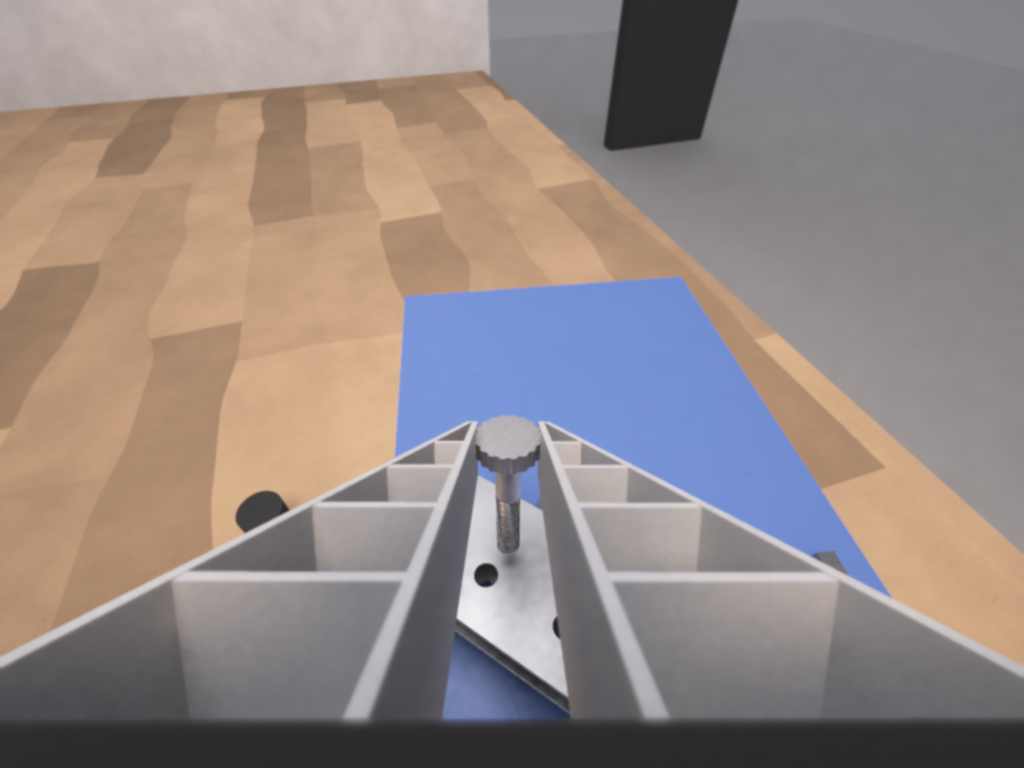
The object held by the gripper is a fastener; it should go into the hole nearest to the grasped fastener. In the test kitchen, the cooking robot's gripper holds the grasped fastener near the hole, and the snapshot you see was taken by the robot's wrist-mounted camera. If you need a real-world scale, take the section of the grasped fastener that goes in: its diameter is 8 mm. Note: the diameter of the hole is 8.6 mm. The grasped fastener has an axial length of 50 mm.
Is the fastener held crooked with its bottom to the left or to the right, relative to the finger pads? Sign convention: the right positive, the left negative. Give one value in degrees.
0
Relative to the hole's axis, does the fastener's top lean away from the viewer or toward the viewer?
away
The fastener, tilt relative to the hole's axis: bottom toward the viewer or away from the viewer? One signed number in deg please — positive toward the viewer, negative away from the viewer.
+12
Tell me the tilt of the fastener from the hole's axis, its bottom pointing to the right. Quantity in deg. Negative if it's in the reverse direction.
-1
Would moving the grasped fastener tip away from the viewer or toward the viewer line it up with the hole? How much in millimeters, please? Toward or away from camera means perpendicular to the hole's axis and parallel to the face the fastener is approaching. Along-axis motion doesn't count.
toward, 5.9 mm
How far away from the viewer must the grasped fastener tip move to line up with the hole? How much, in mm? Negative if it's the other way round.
-5.9
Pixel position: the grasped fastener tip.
(508, 545)
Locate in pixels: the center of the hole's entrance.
(486, 575)
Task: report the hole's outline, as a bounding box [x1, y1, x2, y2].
[473, 562, 498, 587]
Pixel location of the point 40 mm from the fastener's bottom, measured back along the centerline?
(508, 460)
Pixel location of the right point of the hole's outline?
(498, 574)
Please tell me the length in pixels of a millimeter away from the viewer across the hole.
2.9
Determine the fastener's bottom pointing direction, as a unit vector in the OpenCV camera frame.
[0.00, 0.83, 0.56]
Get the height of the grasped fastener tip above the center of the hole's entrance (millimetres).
9.4 mm
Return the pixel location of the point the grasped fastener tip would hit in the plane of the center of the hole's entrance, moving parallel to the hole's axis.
(508, 556)
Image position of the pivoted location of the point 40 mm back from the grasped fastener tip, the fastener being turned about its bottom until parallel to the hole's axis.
(507, 483)
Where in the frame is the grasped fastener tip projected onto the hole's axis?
(484, 564)
